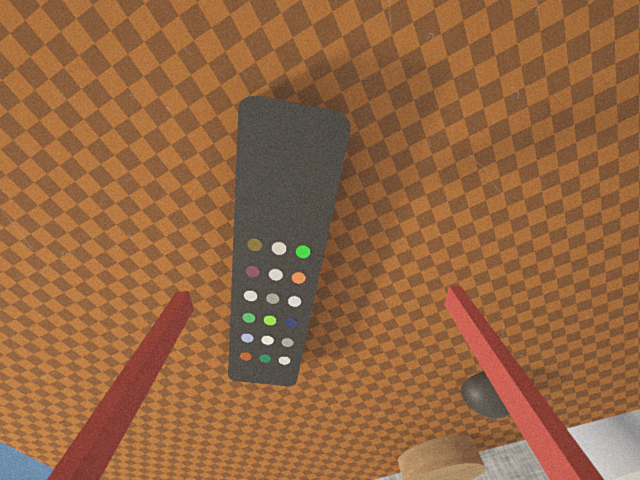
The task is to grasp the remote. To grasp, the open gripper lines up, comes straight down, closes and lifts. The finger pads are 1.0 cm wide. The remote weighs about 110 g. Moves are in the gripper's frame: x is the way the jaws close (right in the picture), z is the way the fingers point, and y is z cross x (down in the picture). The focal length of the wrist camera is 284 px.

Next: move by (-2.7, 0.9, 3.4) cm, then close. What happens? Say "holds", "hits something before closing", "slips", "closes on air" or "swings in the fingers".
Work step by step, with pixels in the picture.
Open fingertips: (169, 271) and (366, 267)
Their height above the table: 1.2 cm
Way in: clear.
The fingers overlap it by 0.6 cm from their tips.
Width at the pads: 4.7 cm
Once gripped, the pads press on it about 10° from head-on.
Weight: about 110 g
Center of mass: (277, 271), 0.4 cm horizontally from the middle of where it's gripped
The pads can hold that.
Answer: holds
